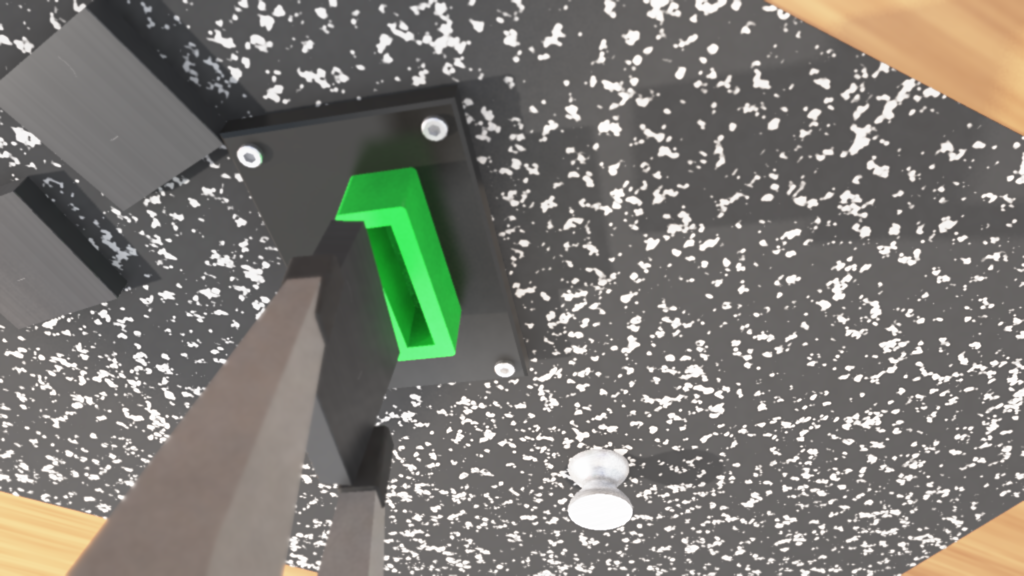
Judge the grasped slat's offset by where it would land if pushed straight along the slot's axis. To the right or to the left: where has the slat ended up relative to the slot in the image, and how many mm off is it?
To the left, 6.4 mm
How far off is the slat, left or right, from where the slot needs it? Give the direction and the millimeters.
6.4 mm left
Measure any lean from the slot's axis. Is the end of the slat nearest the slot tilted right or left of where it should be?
right
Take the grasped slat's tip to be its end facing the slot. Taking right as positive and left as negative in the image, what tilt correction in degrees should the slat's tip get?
-5°
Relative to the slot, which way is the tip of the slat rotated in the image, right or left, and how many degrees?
Right, 5 degrees
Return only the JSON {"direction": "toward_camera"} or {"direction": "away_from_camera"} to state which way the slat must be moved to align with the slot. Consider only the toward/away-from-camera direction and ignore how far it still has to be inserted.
{"direction": "away_from_camera"}
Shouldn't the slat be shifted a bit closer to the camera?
No
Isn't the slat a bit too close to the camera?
Yes
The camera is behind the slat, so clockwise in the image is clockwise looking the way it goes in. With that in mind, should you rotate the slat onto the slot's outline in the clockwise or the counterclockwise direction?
Rotate it in the counterclockwise direction.
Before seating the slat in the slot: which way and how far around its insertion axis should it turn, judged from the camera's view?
counterclockwise 5°
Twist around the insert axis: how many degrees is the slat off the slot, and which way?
5°, clockwise
